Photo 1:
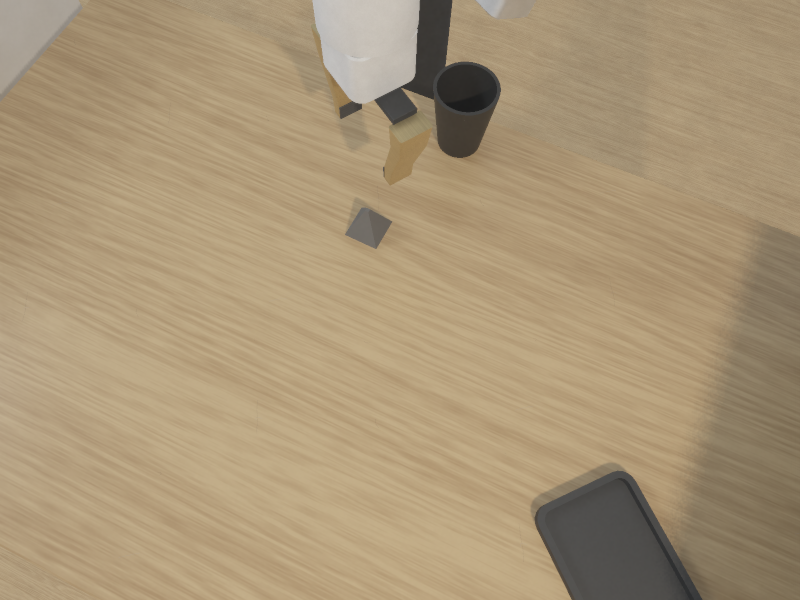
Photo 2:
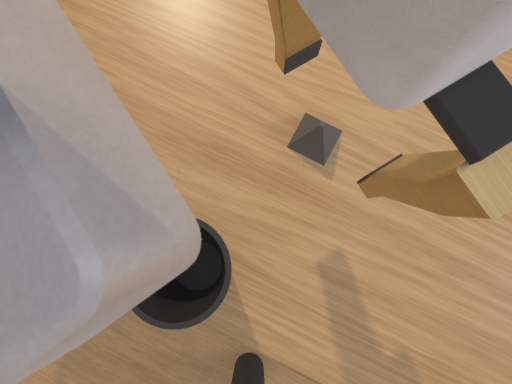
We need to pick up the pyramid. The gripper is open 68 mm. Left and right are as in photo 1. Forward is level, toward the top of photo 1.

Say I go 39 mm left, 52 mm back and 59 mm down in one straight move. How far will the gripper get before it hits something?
All the way
